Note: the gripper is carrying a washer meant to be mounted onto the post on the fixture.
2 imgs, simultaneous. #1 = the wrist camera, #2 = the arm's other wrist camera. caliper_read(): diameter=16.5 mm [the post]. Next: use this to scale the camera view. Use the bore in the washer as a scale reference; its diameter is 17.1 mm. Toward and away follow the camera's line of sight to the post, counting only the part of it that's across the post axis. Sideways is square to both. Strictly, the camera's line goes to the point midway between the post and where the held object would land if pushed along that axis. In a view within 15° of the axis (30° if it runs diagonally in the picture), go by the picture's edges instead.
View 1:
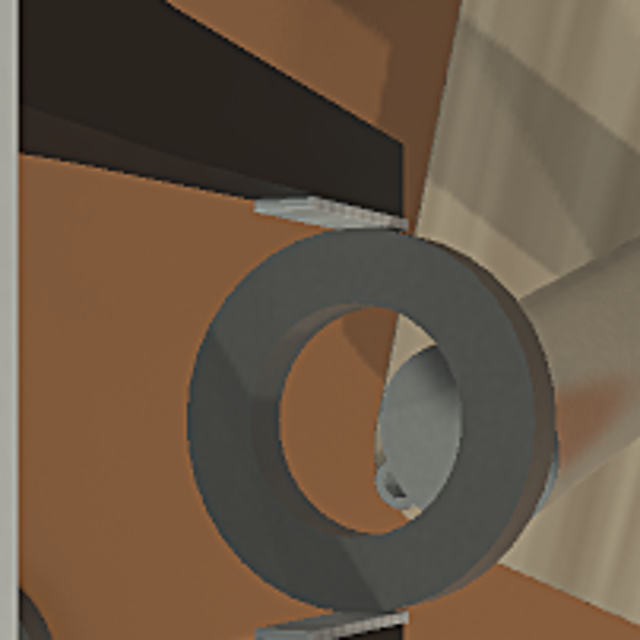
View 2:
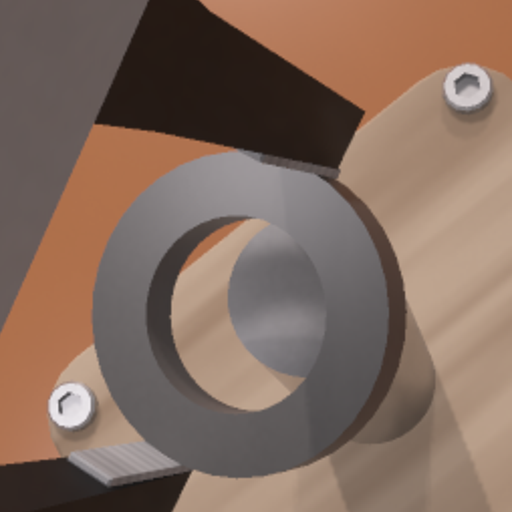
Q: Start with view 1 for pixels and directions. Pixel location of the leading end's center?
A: (380, 420)
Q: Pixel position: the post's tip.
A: (467, 440)
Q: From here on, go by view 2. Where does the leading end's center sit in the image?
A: (256, 314)
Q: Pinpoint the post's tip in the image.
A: (311, 293)
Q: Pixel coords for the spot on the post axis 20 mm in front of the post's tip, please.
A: (276, 243)
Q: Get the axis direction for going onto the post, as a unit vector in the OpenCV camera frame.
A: [0.21, 0.20, 0.96]
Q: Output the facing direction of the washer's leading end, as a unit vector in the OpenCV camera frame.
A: [0.44, 0.00, 0.90]
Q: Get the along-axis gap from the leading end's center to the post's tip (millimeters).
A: 13 mm
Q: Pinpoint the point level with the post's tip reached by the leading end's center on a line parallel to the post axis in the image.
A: (280, 341)
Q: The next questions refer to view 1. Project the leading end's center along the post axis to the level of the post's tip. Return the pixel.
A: (460, 374)
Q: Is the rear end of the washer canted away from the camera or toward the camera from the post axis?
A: Toward
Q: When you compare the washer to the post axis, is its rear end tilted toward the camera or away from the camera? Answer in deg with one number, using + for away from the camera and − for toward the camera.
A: -14
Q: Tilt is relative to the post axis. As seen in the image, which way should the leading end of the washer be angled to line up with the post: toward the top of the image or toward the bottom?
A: top
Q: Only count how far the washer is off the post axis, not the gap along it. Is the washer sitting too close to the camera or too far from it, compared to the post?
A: Too close
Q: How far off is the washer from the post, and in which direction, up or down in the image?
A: 5 mm up
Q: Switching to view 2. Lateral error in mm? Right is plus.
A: -3 mm
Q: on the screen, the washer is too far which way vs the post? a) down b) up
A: a
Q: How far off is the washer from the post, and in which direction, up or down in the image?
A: 5 mm down
